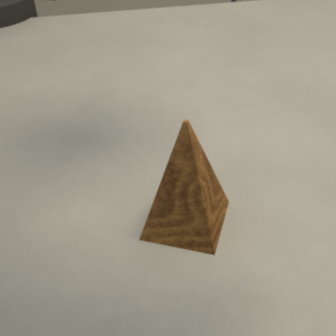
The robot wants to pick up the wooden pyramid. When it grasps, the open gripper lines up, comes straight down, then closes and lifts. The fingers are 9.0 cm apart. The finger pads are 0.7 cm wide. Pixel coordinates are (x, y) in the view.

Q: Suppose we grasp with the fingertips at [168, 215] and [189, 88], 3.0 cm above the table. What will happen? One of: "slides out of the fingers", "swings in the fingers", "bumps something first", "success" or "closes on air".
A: success
